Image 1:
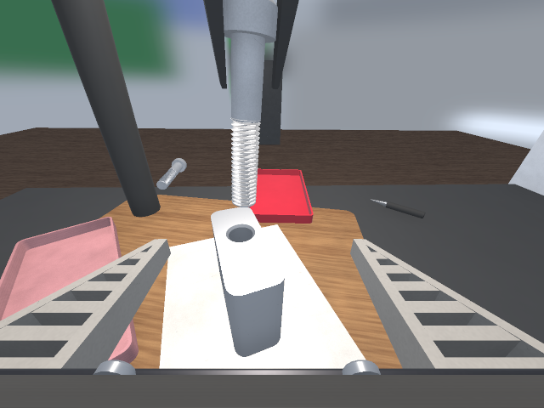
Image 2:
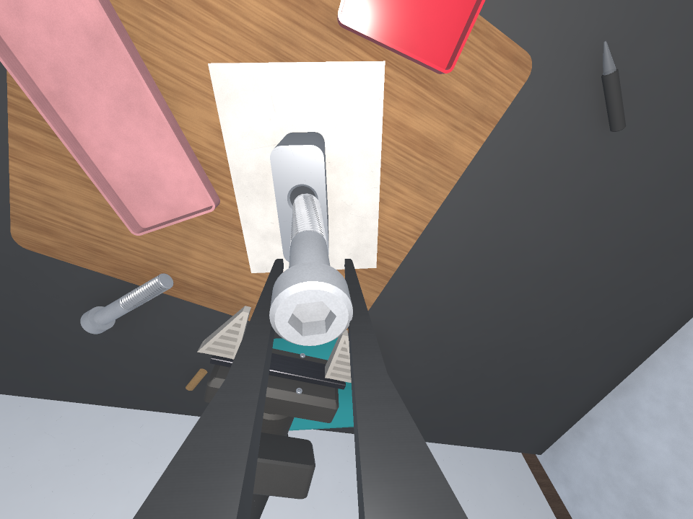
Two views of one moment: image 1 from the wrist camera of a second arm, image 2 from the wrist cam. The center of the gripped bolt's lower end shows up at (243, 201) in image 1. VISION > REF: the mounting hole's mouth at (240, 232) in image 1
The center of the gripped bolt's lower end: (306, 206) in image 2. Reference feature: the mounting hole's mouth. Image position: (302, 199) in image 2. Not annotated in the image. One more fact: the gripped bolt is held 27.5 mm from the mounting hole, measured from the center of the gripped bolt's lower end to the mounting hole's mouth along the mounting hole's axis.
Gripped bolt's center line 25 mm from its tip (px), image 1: (244, 172)
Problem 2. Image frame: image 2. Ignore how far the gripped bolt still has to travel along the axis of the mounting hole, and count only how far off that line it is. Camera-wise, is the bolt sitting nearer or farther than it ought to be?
nearer
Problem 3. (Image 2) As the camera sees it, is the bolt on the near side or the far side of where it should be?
the near side
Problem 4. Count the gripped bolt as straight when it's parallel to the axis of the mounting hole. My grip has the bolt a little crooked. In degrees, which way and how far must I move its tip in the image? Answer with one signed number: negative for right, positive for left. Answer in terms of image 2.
-4.2°
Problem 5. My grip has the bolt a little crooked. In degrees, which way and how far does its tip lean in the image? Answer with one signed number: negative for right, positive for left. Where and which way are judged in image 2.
4.2°
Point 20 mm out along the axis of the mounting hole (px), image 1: (239, 213)
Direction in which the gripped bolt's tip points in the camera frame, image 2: [-0.13, -0.50, 0.86]
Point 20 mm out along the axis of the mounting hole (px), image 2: (300, 208)
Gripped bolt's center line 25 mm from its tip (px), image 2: (307, 219)
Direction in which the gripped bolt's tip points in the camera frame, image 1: [-0.09, 0.87, 0.49]
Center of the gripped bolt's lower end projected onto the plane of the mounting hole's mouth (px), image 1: (245, 228)
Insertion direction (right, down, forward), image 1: [-0.02, 0.86, 0.51]
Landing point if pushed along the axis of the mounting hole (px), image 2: (308, 194)
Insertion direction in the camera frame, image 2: [-0.06, -0.50, 0.87]
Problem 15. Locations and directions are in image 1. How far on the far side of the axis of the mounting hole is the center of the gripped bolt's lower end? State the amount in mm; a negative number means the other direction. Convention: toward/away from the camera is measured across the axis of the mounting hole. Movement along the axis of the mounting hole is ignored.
4.8
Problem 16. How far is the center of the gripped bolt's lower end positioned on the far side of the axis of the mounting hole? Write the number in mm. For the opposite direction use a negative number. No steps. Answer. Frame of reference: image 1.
4.8
